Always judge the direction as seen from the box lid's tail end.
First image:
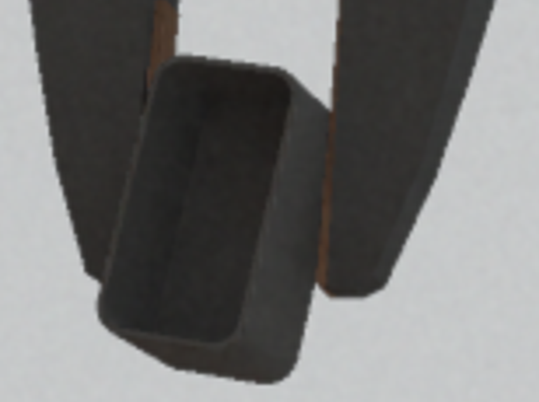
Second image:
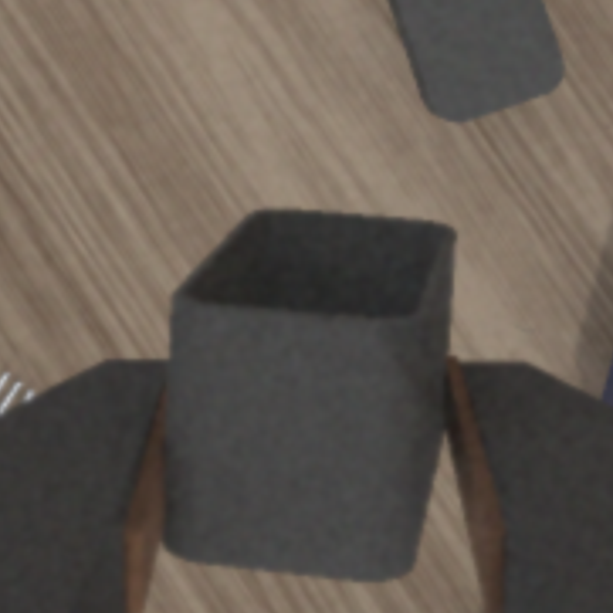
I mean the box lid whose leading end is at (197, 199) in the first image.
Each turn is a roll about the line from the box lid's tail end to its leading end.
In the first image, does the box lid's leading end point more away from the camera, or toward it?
toward
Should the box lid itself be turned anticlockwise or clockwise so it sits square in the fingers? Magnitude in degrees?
clockwise, 9°
